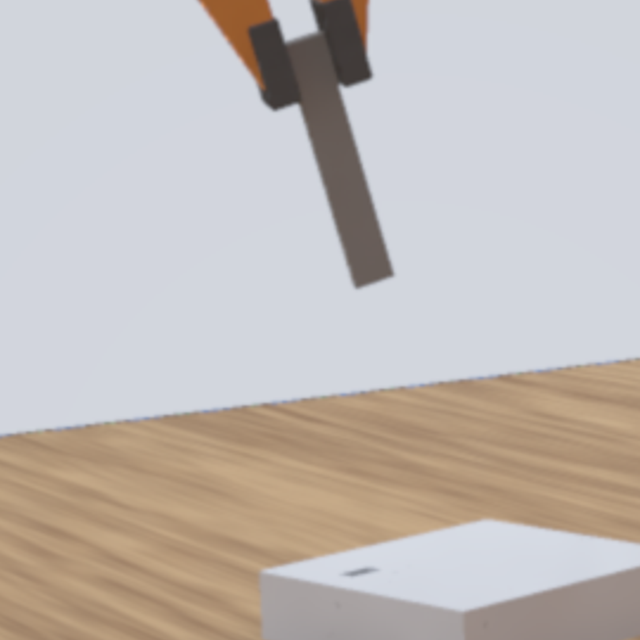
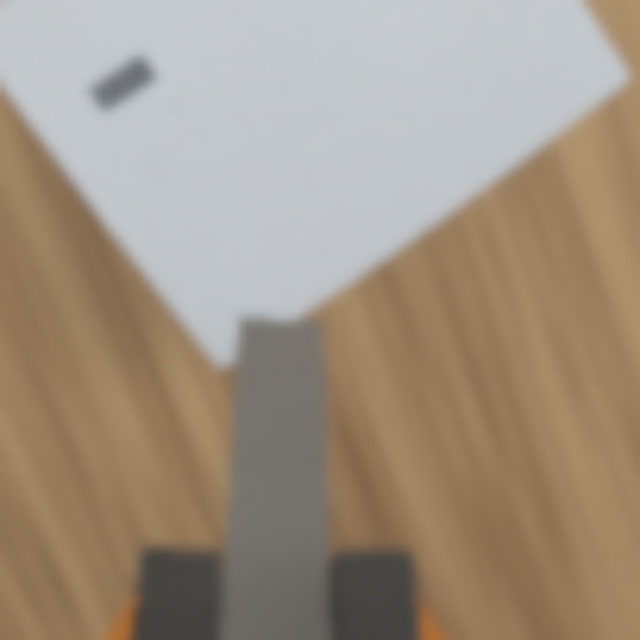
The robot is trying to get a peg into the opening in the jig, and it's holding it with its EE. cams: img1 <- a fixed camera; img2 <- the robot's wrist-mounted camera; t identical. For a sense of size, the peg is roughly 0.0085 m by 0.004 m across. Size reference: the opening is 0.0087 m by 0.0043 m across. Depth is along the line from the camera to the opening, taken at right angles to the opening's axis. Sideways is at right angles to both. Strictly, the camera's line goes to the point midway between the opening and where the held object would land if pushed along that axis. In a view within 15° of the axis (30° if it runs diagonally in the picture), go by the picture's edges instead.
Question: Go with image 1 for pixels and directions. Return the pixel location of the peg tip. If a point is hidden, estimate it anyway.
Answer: (373, 280)
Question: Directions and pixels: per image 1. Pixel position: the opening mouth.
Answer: (360, 572)
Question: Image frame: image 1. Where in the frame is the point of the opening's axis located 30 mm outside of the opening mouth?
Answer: (354, 433)
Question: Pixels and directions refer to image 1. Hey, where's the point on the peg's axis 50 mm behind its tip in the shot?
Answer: (305, 49)
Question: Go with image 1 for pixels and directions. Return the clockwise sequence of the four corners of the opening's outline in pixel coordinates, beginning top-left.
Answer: (338, 574), (368, 567), (382, 569), (352, 576)
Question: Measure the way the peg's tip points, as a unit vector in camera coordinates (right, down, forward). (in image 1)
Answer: [0.27, 0.89, 0.37]
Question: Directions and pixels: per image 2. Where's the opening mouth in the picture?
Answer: (122, 84)
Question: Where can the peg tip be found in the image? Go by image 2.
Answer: (280, 334)
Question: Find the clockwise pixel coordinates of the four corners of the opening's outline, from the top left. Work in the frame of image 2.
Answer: (85, 89), (141, 53), (159, 78), (103, 114)
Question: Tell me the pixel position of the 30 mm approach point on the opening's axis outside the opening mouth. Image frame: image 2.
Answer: (170, 164)
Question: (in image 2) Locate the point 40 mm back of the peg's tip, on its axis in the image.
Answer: (276, 586)
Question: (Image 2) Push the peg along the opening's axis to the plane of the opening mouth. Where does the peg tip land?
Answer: (154, 131)
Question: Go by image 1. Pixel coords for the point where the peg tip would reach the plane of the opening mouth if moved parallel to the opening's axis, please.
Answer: (385, 577)
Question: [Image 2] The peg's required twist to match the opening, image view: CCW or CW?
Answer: CCW
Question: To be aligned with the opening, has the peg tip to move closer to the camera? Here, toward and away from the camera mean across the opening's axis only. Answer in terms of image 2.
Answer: Yes
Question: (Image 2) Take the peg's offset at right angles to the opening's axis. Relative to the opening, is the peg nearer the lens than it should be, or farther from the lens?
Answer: Farther
